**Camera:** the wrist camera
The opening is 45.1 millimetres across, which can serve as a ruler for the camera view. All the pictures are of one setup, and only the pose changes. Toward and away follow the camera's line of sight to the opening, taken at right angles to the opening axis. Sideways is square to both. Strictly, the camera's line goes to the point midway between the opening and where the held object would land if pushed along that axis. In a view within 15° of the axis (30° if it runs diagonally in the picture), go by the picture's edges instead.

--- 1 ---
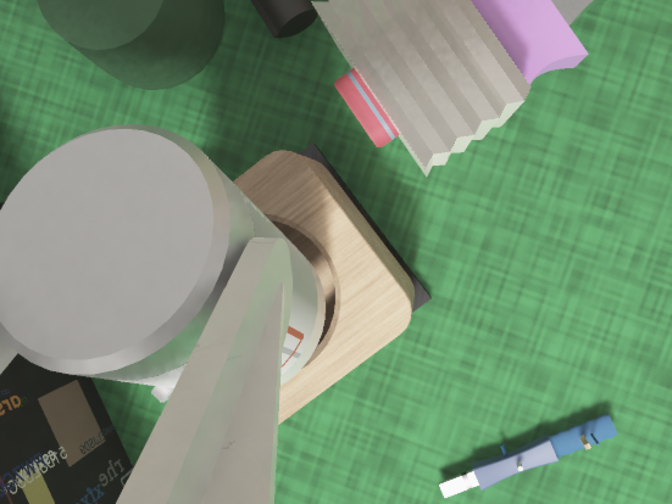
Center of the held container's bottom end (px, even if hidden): [250, 314]

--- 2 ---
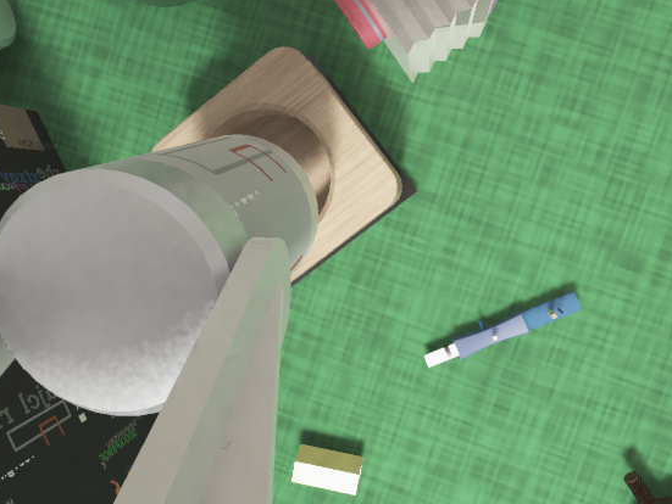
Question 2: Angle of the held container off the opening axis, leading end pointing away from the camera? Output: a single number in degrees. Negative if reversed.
-1
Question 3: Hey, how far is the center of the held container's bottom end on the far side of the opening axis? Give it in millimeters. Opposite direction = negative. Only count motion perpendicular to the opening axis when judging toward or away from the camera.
-2.4
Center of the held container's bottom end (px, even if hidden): [243, 211]

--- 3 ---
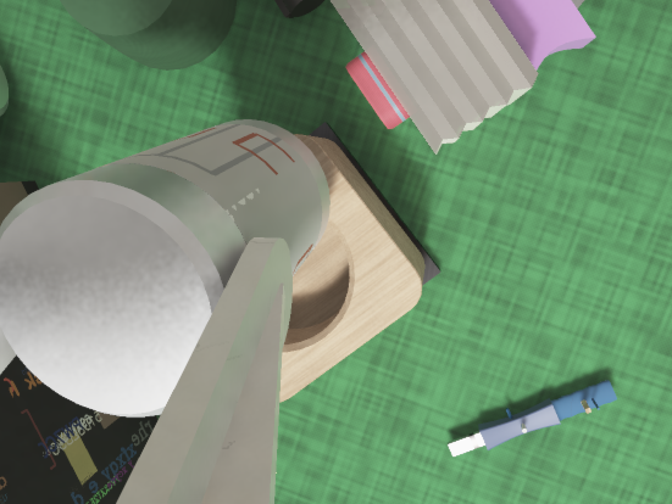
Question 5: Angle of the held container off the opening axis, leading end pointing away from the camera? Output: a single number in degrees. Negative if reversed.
-8
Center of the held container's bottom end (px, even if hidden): [256, 196]

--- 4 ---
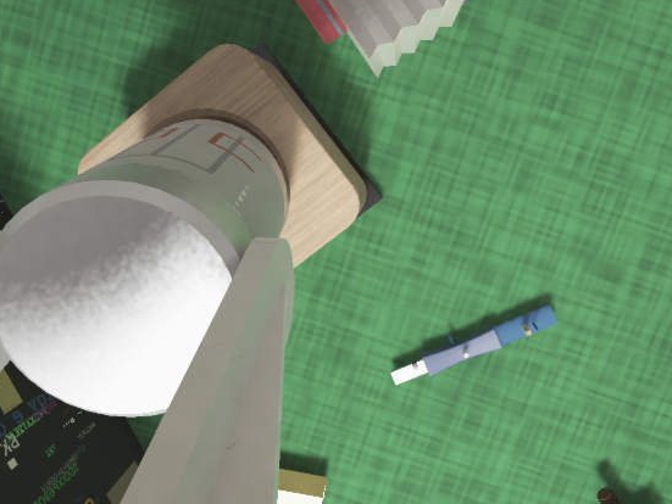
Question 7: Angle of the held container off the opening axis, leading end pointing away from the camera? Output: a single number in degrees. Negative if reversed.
3
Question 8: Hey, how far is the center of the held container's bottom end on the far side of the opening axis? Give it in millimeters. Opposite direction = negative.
-2.8
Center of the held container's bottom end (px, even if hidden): [209, 195]

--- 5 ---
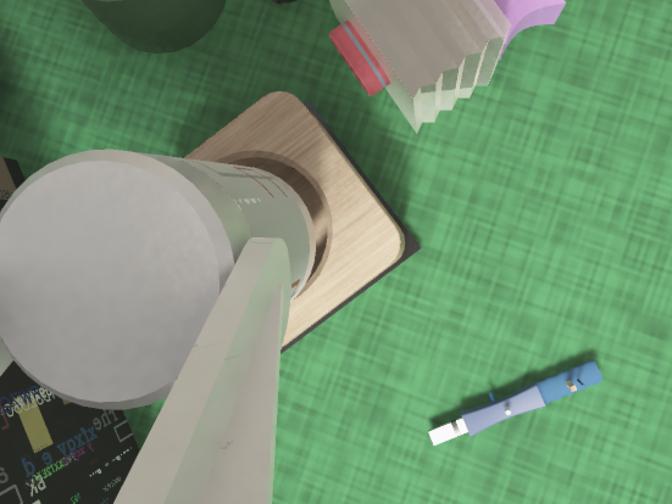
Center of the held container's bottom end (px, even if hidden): [241, 243]

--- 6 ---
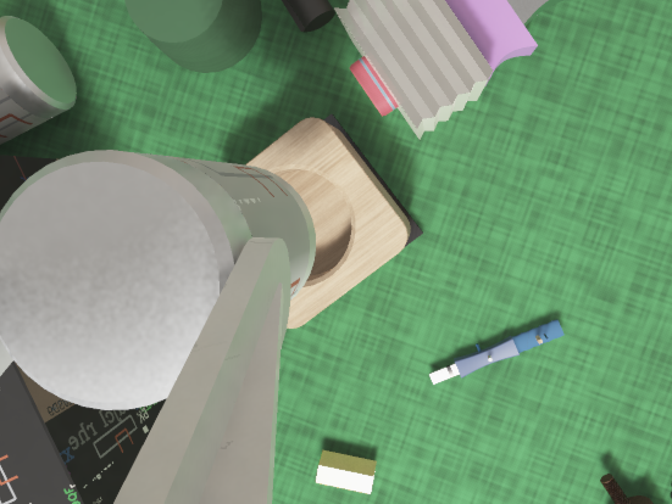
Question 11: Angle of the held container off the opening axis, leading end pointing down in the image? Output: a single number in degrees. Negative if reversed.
0
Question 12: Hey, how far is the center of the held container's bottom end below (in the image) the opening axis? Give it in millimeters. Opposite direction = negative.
0.0
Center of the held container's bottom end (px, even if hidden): [241, 241]

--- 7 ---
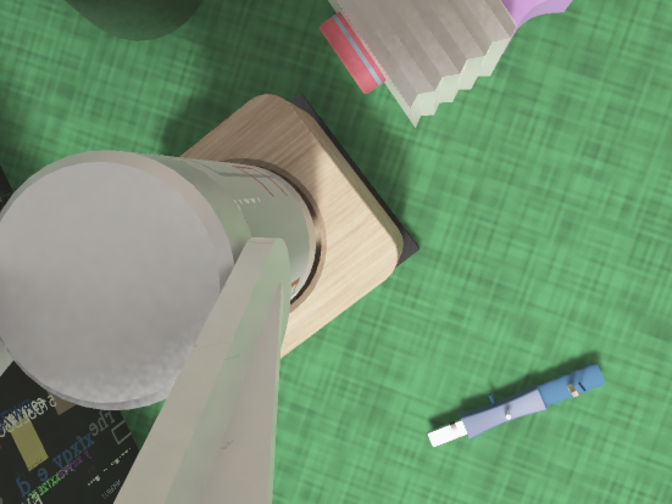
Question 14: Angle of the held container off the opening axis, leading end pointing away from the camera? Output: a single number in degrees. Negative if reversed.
0
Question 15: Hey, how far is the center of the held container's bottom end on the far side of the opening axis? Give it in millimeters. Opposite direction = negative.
-0.4
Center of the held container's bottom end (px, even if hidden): [241, 241]
